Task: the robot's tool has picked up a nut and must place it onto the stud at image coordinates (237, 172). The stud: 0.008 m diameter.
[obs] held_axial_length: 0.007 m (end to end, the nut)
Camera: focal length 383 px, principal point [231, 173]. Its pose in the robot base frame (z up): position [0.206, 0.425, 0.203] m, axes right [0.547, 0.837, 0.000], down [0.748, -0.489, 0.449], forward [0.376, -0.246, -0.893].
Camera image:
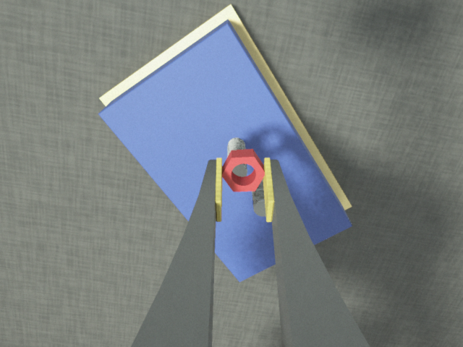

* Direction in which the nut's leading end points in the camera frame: [-0.01, -0.45, 0.89]
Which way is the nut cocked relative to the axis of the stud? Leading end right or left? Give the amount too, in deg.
Left, 1 deg
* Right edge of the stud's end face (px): [247, 172]
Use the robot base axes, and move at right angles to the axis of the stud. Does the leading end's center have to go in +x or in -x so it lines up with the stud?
+x
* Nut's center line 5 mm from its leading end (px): [243, 172]
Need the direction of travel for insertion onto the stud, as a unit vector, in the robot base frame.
[0.00, 0.00, -1.00]
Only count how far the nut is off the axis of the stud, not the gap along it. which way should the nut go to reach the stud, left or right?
left
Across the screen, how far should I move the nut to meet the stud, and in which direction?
2.2 mm to the left
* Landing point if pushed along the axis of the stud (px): [242, 153]
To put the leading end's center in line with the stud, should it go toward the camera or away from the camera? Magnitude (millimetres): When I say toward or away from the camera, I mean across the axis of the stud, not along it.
Away, 7.8 mm
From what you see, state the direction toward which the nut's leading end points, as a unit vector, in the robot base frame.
[-0.01, -0.01, -1.00]
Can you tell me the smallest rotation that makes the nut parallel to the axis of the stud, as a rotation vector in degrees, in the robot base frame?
[0, 0, 0]
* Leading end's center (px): [242, 166]
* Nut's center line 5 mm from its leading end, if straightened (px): [243, 172]
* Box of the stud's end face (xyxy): [227, 163, 247, 181]
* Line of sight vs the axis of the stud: 27 deg
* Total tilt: 1 deg
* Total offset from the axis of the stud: 8.1 mm
